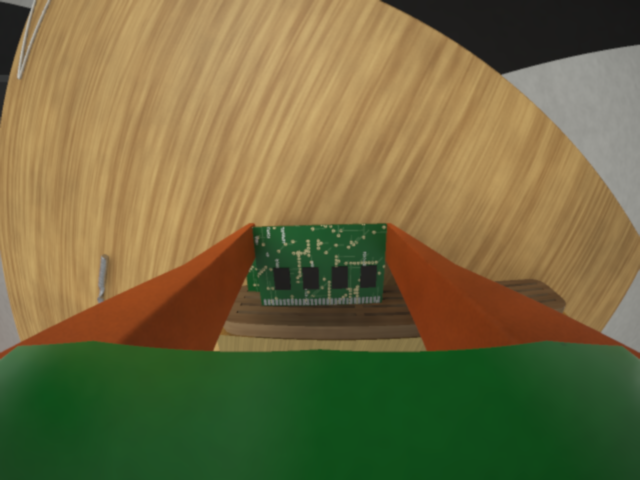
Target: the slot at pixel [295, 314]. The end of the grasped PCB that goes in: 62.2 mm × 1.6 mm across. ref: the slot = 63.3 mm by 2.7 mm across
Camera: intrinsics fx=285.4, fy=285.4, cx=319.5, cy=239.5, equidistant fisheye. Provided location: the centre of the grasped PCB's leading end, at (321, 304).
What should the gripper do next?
Move the grasped PCB 13.9 mm left and 0.6 mm toward the camera. Then guide it straight in.

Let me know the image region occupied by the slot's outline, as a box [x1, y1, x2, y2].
[236, 310, 356, 316]

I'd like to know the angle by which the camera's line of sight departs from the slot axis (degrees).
55 degrees

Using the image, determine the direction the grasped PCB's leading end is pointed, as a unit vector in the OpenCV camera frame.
[0.03, 0.94, 0.33]

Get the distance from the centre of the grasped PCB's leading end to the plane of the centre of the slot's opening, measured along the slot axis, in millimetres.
5.1 mm

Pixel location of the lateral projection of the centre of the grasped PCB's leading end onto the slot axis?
(294, 305)

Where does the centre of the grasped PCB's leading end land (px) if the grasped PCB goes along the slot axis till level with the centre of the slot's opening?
(321, 312)

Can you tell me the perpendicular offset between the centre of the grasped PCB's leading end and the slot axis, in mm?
13.9 mm
